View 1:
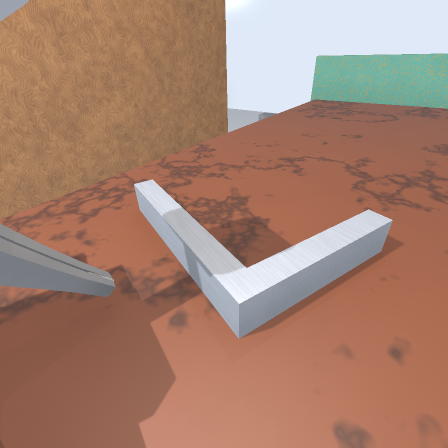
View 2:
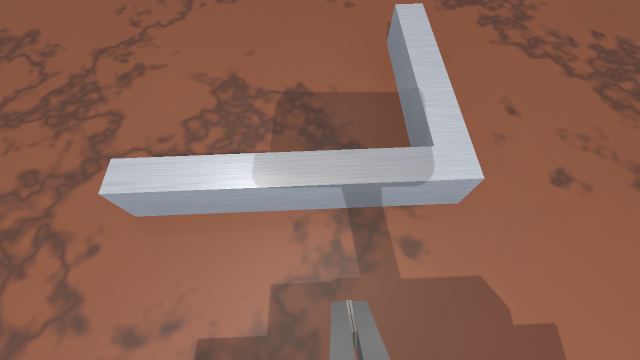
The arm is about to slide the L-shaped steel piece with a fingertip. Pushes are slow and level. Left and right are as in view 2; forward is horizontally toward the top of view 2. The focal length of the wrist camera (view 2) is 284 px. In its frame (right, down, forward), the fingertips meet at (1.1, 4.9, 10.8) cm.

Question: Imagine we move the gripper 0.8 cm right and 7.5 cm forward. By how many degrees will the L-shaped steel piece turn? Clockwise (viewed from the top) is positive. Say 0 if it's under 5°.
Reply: 0
